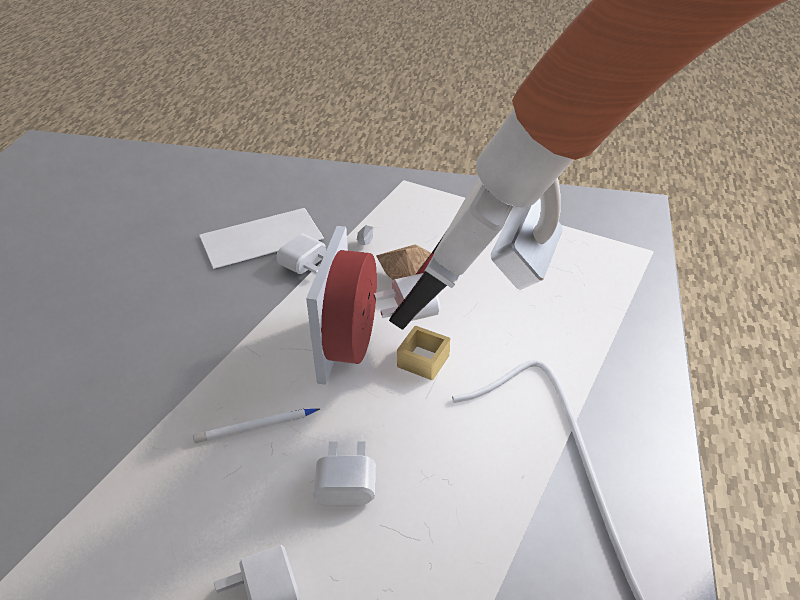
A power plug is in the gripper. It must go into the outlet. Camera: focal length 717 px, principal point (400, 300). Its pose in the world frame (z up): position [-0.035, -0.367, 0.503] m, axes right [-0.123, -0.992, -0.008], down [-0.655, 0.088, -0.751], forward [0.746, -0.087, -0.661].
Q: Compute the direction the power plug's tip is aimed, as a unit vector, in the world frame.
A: [-0.17, 0.98, -0.02]
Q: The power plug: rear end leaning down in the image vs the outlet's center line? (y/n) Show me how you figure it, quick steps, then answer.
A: Tip at (377, 305)
20 mm back along its center line: (400, 300)
If it were straight, that would be at (400, 308)
The difference has a component of 7.6 px up in the image
At about 1.16 px/mm, that's 7.6 / 1.16 = 6.6 mm
Its rear end leans asin(6.6 / 20) = 19° that way, so its tip points down in the image
=> No
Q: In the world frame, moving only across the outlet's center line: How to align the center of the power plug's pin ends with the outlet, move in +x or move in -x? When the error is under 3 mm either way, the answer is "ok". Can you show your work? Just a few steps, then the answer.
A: Move down in the image ≈ 0.0 mm, along [-0.64, 0.20, -0.74]
Move away from the camera ≈ 0.0 mm, along [0.70, -0.22, -0.68]
x: 0.0 × -0.64 + 0.0 × 0.7 = 0.0 mm
=> ok
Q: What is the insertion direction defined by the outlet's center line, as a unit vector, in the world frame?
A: [0.30, 0.95, 0.00]
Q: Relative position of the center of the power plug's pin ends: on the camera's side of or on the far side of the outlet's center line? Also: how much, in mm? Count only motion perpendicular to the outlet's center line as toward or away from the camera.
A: Can't tell exactly from this view: somewhere between 8.0 mm to the camera's side and 11.0 mm to the far side. A closer look or another angle would help.
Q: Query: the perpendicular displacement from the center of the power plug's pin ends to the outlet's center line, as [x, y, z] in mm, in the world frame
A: [0.0, 0.0, 0.0]
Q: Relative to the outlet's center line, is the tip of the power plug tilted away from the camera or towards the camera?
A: Towards
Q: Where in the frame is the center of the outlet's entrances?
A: (366, 304)
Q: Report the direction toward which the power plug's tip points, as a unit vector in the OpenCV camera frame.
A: [-0.96, 0.22, -0.20]
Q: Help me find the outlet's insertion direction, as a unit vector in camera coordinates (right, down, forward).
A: [-0.98, -0.11, 0.14]
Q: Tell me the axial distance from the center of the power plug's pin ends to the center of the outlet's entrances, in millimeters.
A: 10.2 mm
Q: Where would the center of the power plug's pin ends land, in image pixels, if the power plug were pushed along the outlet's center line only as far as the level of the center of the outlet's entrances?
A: (366, 304)
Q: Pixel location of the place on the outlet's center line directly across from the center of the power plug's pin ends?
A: (377, 305)
